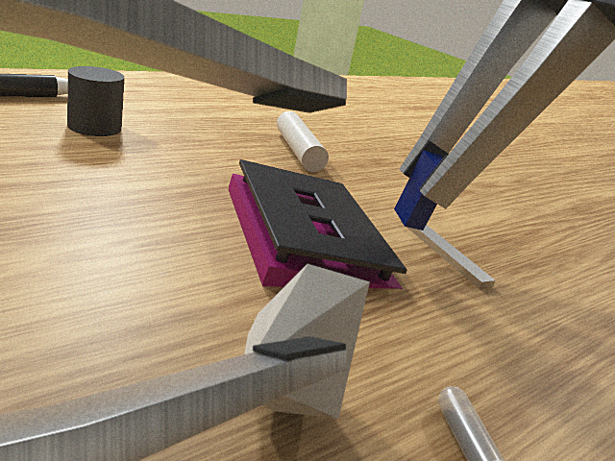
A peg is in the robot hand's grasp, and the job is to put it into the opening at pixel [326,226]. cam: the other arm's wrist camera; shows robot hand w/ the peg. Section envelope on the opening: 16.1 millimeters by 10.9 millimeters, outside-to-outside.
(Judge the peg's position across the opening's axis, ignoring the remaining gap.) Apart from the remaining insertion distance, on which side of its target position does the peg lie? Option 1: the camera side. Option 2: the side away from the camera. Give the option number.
2
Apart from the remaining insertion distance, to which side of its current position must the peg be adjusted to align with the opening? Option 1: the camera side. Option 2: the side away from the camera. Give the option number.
1
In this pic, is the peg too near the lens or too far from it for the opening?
Too far
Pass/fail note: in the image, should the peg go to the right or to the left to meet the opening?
To the left
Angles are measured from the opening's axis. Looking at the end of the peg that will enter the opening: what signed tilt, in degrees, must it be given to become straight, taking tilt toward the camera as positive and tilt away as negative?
5°
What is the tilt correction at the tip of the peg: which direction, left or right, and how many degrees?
Right, 2°
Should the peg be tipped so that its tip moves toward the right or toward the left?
Its tip should move toward the right.
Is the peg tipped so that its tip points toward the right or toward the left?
Its tip points toward the left.
